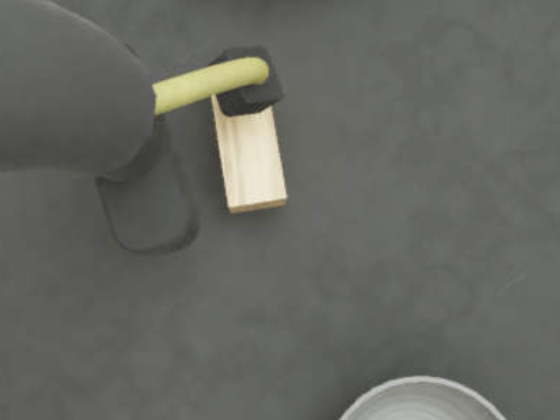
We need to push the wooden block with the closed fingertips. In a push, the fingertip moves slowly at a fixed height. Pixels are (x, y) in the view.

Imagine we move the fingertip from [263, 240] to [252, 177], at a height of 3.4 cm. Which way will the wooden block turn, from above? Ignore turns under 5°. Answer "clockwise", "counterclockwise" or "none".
none
